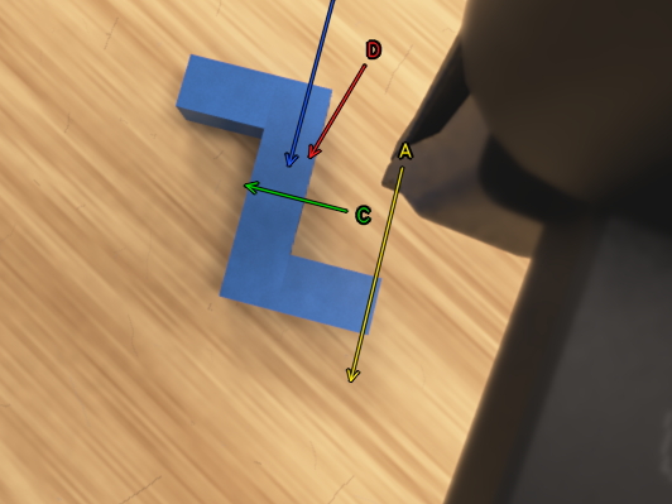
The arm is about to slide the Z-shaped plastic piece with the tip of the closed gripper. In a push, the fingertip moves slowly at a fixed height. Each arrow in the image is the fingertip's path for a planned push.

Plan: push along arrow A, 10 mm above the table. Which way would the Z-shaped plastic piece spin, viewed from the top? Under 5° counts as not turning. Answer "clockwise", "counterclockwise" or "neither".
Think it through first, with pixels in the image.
The push goes from (402, 167) to (350, 380).
In the image, it goes mostly down.
The center of mass is at (277, 194).
The push's line passes right of the center of mass.
Pushing down, right of the center of mass, turns it clockwise.
Answer: clockwise
